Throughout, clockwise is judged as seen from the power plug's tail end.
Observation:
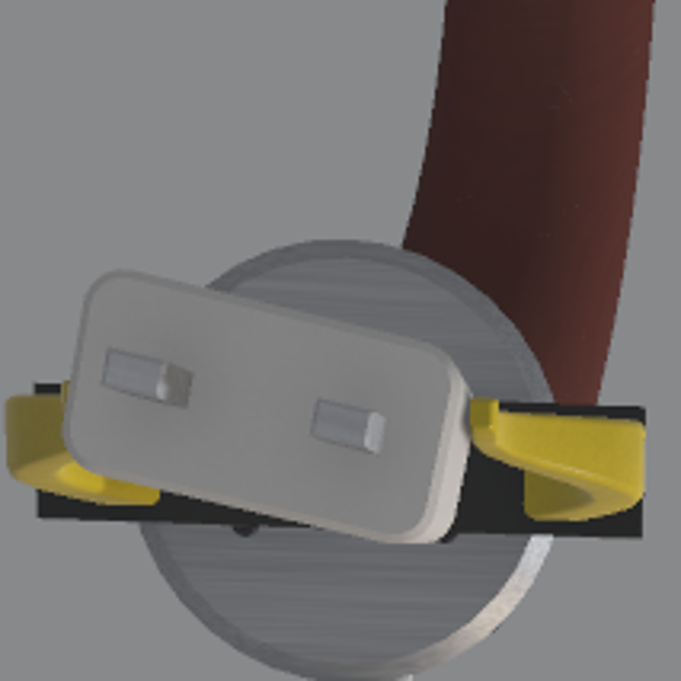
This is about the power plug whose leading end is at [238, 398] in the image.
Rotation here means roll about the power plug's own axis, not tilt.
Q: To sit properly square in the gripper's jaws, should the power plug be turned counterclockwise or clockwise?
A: Clockwise

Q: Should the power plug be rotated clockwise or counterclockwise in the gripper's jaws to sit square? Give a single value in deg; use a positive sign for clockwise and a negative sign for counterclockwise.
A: 11
